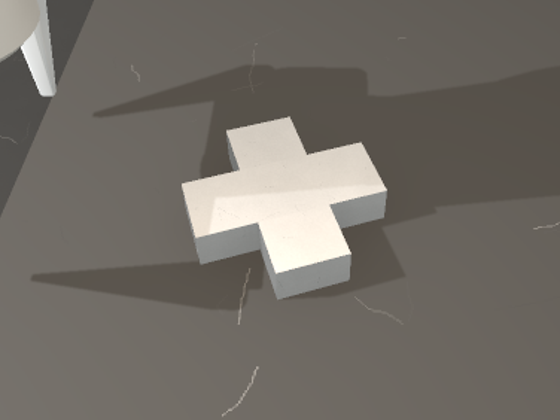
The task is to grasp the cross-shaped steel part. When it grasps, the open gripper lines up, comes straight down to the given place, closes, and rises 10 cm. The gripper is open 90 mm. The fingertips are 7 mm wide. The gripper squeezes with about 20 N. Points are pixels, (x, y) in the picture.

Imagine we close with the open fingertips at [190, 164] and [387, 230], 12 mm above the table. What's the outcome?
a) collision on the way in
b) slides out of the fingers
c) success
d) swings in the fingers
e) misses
c
